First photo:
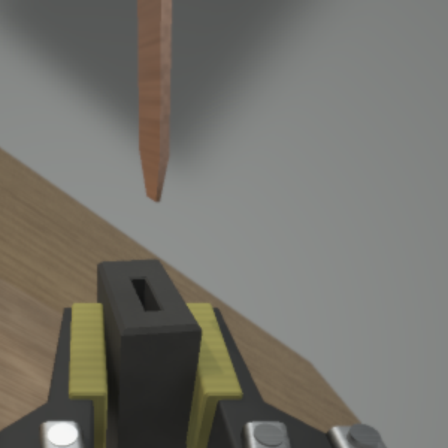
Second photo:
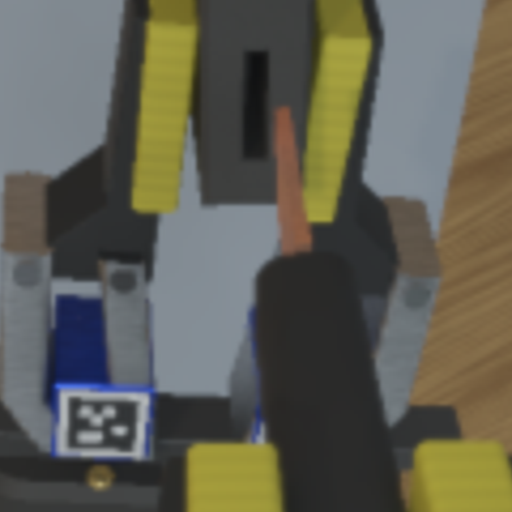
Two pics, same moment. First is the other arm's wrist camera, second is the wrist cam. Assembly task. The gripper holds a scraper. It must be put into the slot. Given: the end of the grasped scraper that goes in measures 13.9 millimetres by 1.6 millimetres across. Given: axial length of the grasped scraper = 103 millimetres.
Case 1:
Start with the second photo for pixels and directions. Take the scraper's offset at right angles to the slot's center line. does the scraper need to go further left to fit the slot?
yes
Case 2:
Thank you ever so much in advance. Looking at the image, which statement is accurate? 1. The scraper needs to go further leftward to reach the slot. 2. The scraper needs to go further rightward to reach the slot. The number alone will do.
1
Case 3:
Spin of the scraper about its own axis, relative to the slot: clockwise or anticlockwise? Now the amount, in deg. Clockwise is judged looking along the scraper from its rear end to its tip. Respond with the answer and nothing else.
anticlockwise, 3°
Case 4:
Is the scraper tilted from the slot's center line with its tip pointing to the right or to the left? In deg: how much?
right, 1°
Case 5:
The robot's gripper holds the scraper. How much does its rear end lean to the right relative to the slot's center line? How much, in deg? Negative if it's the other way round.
-1
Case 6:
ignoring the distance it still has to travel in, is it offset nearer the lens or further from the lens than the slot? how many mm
nearer the lens, 3.6 mm
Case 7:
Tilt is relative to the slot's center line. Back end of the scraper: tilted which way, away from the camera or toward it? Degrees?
Toward the camera, 5°
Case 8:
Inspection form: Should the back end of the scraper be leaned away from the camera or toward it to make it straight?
The back end should be leaned 5° away from the camera.
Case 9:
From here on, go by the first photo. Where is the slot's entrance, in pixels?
(145, 292)
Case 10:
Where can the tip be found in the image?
(153, 199)
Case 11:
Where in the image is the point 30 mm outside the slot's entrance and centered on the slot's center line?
(155, 129)
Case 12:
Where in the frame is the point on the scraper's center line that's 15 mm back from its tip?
(153, 110)
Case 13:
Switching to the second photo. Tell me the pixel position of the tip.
(279, 139)
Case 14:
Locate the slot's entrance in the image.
(255, 108)
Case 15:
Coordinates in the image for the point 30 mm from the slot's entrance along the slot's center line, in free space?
(277, 219)
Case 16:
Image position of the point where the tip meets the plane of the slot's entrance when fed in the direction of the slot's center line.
(266, 78)
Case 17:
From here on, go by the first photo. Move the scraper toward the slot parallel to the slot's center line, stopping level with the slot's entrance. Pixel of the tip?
(147, 284)
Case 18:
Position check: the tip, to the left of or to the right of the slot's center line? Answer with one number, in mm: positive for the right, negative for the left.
0.4
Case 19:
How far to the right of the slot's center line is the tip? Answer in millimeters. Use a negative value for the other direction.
0.4
